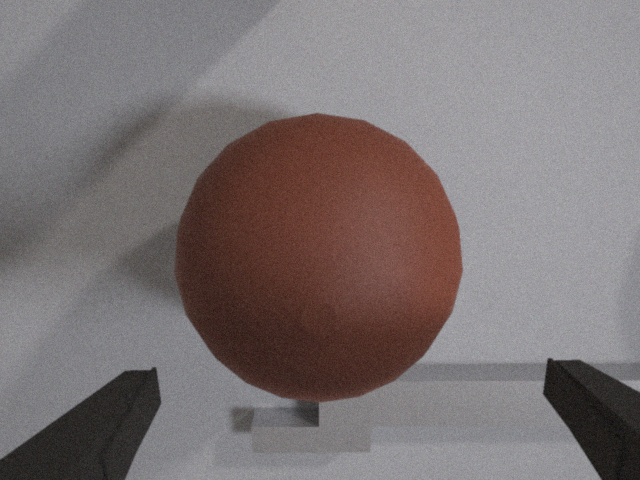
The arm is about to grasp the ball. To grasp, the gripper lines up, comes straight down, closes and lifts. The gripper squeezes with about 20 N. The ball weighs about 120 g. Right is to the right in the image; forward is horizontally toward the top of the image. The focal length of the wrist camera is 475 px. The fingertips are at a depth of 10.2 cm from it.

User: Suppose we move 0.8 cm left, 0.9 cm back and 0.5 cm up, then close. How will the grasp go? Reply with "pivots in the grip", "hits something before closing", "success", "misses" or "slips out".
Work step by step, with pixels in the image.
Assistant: Open fingertips: (119, 437) and (513, 428)
Their height above the table: 7.3 cm
Way in: clear.
Between the pads: nothing. They close 0.7 cm short of it.
Answer: misses

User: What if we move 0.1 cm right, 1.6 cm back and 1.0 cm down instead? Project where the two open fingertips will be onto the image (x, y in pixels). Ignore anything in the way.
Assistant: (183, 415) and (520, 407)

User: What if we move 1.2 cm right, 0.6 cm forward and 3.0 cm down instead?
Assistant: (237, 302) and (541, 294)

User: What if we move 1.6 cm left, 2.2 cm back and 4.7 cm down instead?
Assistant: (162, 358) and (418, 352)

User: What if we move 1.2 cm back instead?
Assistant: (164, 433) and (536, 424)

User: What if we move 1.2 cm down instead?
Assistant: (175, 354) and (521, 346)

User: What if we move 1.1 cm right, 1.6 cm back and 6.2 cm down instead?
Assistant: (251, 320) and (488, 315)
